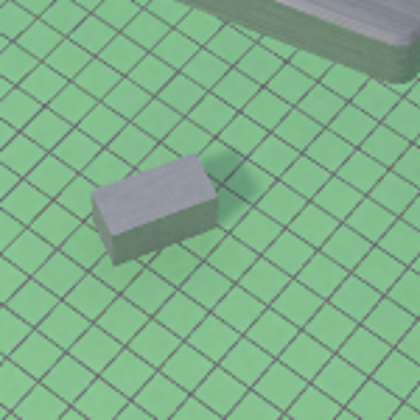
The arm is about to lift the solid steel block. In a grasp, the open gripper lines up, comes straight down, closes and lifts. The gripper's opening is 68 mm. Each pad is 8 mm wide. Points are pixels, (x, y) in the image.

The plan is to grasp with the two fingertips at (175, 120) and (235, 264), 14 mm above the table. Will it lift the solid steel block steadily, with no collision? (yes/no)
yes
